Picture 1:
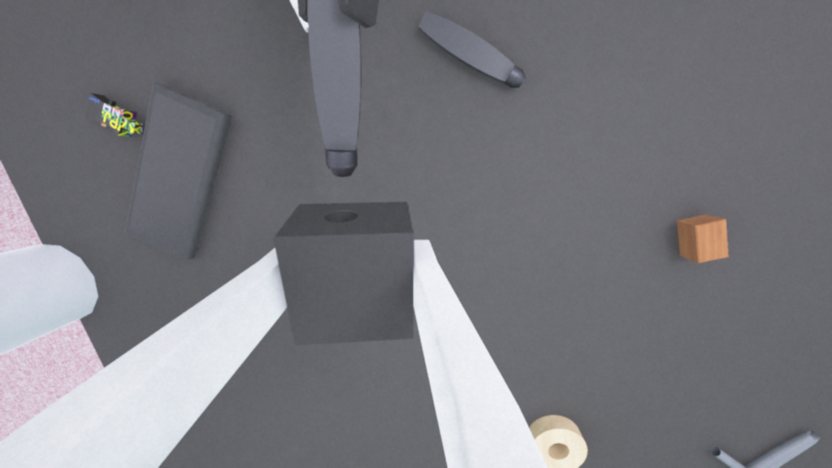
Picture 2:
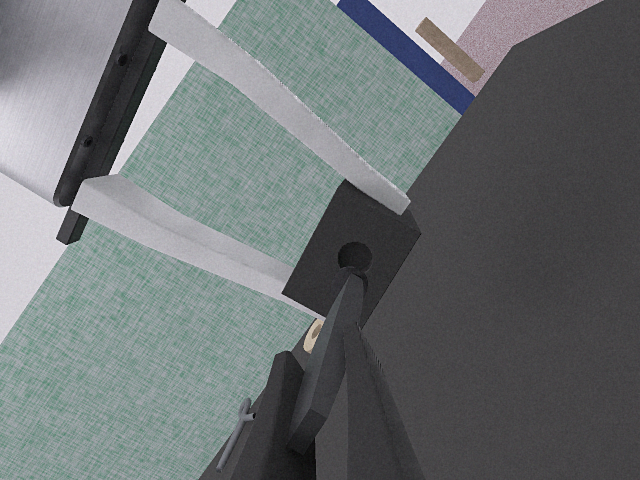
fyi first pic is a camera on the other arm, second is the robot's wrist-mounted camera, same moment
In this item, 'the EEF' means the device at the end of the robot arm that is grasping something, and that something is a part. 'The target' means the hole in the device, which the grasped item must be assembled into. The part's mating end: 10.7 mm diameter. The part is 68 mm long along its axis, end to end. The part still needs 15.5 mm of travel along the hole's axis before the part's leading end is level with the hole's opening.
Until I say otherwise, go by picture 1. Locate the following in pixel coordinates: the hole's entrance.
[341, 215]
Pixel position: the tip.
[342, 174]
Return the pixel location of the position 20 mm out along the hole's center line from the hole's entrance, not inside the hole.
[335, 162]
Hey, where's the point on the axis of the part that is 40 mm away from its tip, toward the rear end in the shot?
[335, 43]
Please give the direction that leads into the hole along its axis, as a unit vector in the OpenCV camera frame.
[-0.01, 0.91, 0.41]
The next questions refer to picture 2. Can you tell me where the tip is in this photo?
[351, 278]
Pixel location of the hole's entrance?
[355, 258]
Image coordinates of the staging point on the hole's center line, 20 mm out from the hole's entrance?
[352, 277]
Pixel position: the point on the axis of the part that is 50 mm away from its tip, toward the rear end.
[325, 367]
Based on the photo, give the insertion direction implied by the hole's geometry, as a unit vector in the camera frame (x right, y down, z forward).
[0.14, -0.24, 0.96]
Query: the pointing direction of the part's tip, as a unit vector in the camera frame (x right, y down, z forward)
[0.18, -0.26, 0.95]
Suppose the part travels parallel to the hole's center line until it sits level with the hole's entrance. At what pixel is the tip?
[354, 263]
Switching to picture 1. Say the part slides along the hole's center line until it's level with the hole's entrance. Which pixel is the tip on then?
[346, 215]
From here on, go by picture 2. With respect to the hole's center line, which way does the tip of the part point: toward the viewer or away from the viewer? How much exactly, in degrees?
toward, 2°
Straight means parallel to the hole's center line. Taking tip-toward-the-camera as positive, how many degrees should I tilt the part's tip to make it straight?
-2 degrees
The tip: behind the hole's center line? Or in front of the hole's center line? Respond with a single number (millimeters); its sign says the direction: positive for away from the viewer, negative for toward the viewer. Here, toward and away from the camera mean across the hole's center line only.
2
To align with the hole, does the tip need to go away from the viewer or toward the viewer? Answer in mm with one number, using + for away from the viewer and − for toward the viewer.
-2
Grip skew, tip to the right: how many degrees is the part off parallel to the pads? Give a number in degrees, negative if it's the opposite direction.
5
